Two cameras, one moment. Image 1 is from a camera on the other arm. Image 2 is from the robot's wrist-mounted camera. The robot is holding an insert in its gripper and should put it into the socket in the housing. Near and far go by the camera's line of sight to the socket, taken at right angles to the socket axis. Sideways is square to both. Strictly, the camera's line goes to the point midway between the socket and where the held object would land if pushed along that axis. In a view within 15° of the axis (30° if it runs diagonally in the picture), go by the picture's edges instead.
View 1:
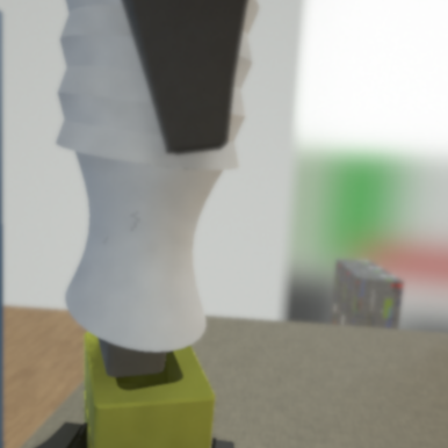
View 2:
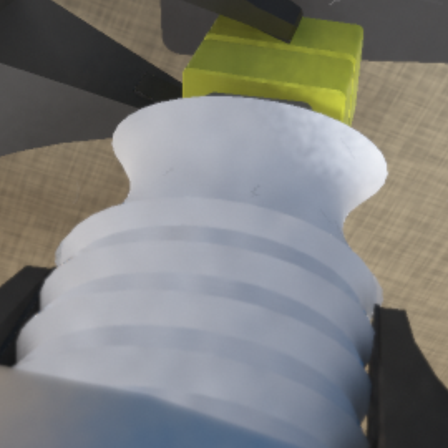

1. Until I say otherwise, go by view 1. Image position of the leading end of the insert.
[129, 356]
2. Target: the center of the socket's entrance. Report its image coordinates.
[144, 360]
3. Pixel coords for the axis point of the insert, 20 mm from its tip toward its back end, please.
[140, 231]
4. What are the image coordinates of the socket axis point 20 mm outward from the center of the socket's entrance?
[149, 240]
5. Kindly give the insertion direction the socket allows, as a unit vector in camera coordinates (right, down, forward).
[-0.08, 0.92, 0.37]
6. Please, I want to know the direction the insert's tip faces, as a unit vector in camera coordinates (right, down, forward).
[-0.12, 0.95, 0.28]
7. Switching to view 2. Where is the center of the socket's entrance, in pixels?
[260, 130]
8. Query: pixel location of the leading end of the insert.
[258, 120]
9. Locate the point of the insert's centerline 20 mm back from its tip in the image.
[234, 213]
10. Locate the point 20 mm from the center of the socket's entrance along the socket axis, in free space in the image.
[225, 214]
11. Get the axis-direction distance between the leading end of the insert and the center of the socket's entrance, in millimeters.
1.0 mm
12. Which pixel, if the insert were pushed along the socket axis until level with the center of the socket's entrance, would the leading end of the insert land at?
[259, 116]
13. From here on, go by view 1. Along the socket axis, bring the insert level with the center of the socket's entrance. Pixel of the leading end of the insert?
[129, 362]
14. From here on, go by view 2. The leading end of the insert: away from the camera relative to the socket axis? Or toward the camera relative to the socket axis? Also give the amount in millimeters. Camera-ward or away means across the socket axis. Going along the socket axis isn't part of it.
Toward, 2.3 mm
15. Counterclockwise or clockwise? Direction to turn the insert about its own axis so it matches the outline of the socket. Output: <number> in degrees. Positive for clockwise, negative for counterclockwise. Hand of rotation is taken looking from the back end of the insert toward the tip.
0
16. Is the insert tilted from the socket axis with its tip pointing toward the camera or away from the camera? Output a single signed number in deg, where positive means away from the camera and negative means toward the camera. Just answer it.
-2
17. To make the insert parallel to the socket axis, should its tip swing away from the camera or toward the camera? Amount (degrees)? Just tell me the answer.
Away, 2°
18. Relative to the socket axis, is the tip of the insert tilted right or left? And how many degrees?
Left, 5°
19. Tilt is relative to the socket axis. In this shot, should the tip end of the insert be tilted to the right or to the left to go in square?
It should be tilted to the right.
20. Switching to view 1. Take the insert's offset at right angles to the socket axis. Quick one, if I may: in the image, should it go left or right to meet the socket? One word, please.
right
